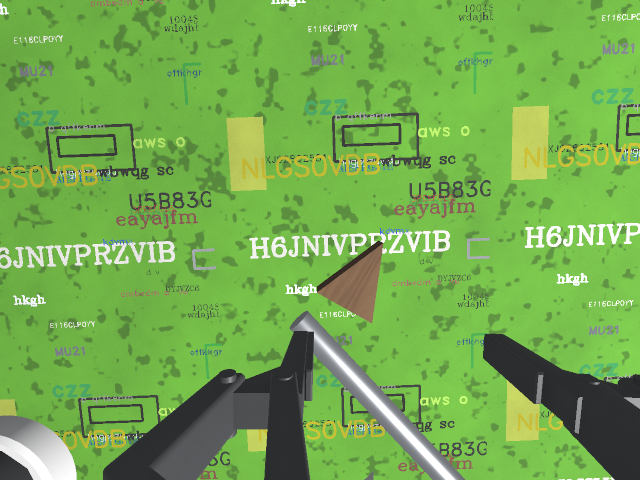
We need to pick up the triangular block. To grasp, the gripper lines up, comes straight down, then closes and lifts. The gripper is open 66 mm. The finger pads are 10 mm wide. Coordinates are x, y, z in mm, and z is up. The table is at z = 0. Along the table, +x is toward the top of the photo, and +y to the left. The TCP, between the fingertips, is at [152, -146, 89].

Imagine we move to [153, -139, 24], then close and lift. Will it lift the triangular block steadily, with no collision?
No.

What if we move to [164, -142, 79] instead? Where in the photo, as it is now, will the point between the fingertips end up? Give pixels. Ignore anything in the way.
[382, 307]

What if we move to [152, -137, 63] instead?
[364, 321]

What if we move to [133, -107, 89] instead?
[298, 391]
